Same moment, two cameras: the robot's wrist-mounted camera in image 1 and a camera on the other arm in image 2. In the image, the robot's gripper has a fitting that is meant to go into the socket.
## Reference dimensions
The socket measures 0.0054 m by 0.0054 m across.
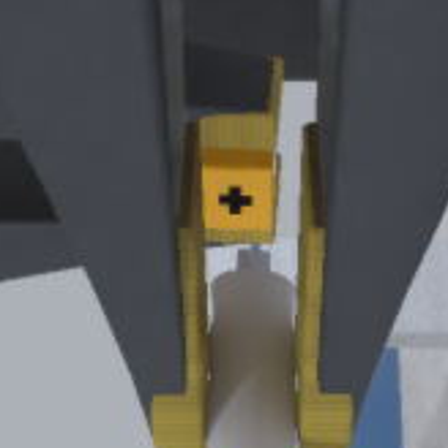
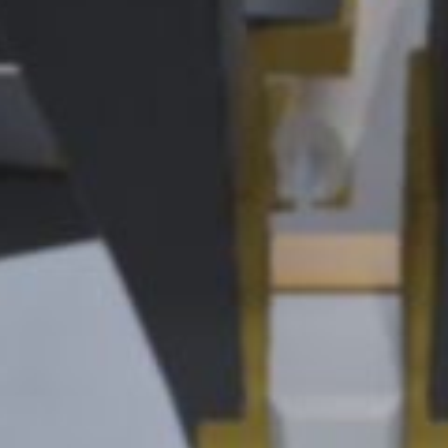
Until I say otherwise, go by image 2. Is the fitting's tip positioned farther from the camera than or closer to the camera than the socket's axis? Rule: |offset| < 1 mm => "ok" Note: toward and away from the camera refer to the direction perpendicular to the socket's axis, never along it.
Farther
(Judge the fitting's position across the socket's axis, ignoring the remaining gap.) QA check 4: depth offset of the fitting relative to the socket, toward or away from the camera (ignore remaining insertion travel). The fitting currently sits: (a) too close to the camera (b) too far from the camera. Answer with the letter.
b
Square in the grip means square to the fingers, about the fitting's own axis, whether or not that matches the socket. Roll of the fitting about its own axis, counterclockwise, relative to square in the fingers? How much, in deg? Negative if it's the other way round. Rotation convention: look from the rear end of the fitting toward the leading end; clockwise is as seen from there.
-8
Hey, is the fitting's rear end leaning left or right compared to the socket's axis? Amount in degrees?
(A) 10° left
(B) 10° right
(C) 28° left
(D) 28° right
B
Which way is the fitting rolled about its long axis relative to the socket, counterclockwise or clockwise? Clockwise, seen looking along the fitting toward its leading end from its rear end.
Clockwise
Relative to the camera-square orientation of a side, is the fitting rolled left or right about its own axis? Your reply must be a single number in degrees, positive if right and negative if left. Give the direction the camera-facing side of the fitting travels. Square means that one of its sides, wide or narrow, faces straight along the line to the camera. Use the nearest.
-24
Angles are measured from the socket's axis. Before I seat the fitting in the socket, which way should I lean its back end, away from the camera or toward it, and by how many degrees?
Toward the camera, by 2 degrees.
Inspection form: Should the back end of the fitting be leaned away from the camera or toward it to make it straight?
The back end should be leaned 2° toward the camera.
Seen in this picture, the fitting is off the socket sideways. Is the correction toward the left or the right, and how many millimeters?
Toward the right, 4.0 mm
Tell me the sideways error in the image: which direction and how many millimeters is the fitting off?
Left, 4.0 mm
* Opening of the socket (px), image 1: (235, 200)
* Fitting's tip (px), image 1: (253, 252)
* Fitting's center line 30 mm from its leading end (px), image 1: (251, 424)
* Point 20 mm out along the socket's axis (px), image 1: (227, 278)
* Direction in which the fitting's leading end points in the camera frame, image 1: [-0.01, -0.80, 0.61]
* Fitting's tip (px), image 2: (299, 193)
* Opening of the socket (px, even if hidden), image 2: (336, 278)
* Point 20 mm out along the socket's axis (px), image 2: (336, 160)
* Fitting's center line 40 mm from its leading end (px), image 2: (357, 16)
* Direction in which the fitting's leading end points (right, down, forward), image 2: [-0.17, 0.67, -0.72]
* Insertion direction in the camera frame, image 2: [0.00, 0.71, -0.70]
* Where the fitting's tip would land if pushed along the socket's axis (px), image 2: (296, 306)
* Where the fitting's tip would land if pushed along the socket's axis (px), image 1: (258, 179)
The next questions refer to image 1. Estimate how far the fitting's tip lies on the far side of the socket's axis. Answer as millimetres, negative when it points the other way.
-4.3
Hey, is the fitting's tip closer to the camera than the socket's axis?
Yes
